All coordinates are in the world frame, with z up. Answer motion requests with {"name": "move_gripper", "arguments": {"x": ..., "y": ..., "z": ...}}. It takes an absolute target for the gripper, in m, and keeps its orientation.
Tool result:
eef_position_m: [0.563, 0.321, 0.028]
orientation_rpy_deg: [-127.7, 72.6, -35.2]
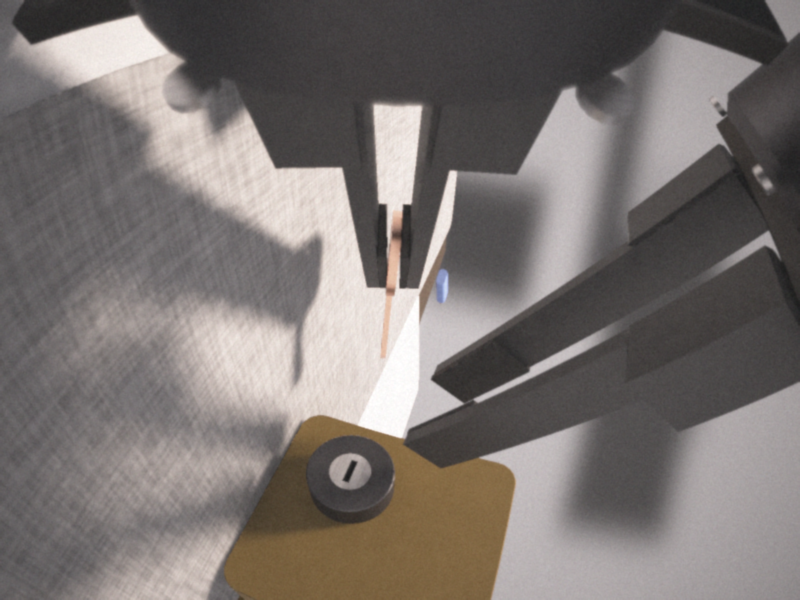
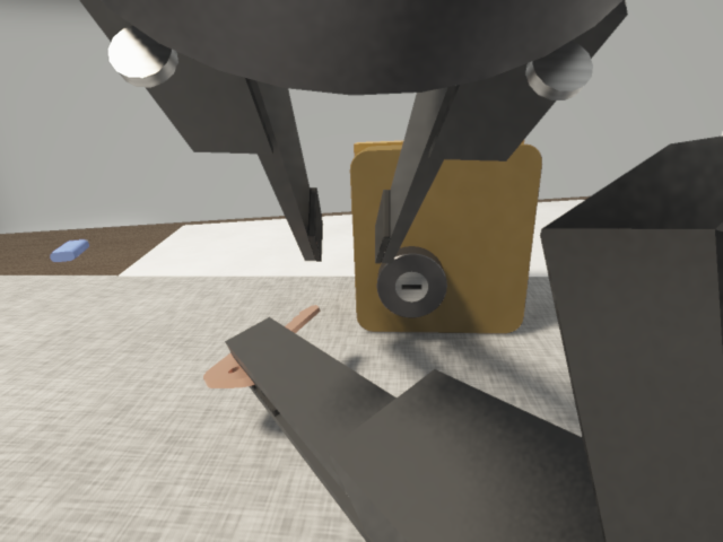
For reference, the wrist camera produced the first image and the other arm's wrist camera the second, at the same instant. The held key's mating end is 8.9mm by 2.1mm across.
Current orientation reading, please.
[-127.7, 72.6, -35.2]

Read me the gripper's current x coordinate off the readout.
0.563 m
